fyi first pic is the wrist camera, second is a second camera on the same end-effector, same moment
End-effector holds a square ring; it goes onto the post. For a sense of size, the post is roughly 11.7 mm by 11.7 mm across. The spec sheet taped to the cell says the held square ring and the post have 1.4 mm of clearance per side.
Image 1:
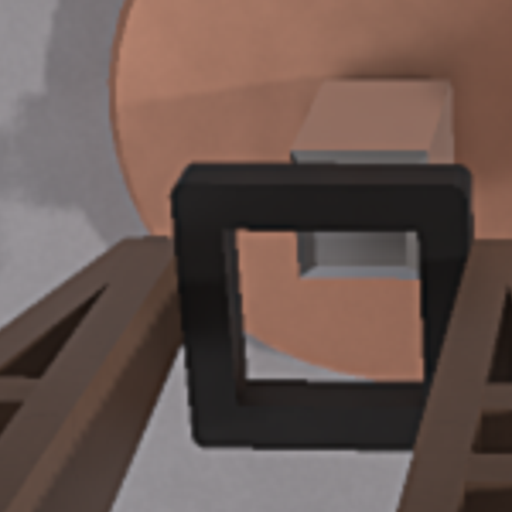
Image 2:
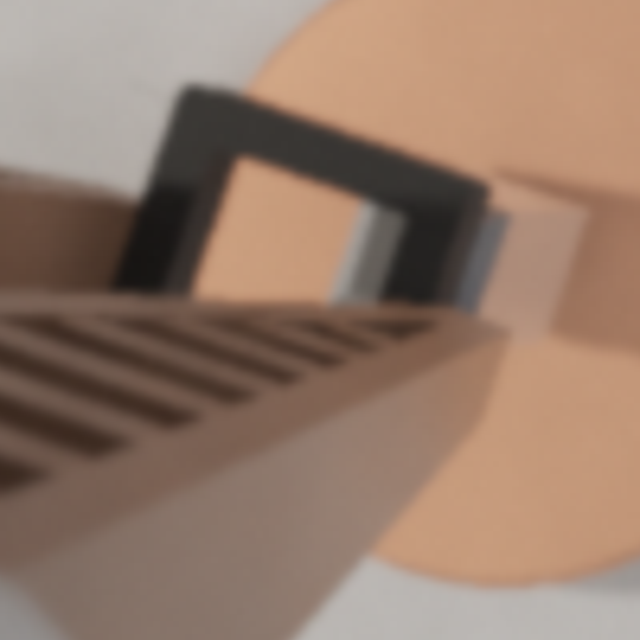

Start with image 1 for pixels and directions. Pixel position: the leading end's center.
(334, 295)
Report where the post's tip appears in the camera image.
(359, 224)
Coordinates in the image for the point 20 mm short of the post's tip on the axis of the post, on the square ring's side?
(322, 323)
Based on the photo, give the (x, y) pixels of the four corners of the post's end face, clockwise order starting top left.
(311, 181), (403, 181), (407, 267), (316, 266)
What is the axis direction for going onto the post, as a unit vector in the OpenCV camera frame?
[0.08, -0.40, 0.91]
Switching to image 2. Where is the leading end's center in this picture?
(303, 279)
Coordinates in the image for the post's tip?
(409, 260)
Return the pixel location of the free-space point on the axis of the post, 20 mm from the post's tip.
(299, 268)
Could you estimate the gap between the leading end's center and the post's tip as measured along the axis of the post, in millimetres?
17 mm
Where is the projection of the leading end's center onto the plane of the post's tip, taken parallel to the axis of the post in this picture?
(398, 271)
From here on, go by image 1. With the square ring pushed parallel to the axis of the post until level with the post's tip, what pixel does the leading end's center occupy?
(365, 212)
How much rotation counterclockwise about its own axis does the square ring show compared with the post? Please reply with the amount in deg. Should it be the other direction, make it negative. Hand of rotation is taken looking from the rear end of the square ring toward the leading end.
0
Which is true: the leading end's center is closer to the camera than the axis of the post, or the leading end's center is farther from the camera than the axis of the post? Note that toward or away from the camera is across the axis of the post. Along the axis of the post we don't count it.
Closer
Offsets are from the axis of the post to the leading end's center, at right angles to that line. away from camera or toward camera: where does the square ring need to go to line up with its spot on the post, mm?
away from camera, 1 mm
